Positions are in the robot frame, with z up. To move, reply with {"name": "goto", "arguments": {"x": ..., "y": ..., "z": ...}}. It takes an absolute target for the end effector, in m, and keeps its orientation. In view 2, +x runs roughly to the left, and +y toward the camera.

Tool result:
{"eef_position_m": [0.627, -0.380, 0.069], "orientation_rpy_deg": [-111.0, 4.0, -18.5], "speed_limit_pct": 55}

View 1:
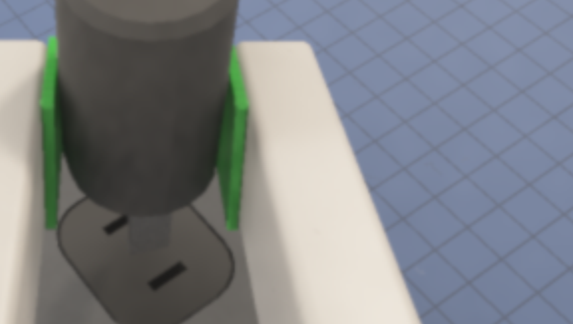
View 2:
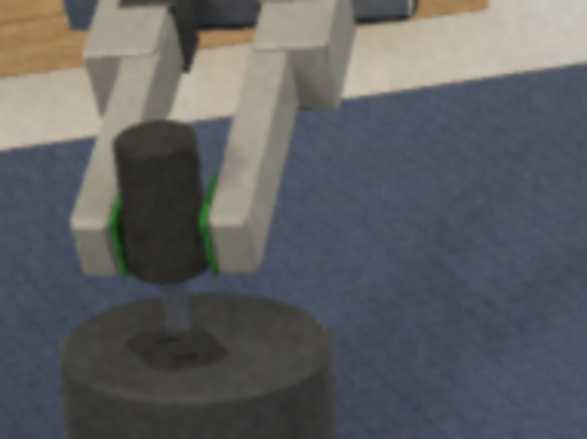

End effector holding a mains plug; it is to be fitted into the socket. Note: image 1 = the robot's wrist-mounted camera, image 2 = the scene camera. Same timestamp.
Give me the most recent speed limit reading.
55%
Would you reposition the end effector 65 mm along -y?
{"name": "goto", "arguments": {"x": 0.627, "y": -0.445, "z": 0.069}}
